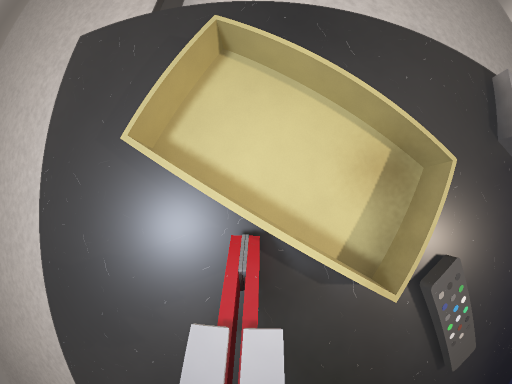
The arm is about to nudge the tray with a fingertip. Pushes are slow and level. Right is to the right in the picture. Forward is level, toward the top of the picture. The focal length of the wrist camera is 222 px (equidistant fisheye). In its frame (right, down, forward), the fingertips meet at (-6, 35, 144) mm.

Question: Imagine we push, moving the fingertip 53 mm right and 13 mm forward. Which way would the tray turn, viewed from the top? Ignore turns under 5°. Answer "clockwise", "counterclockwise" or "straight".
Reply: counterclockwise

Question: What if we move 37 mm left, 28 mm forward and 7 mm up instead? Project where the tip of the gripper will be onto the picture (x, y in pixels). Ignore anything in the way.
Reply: (187, 202)
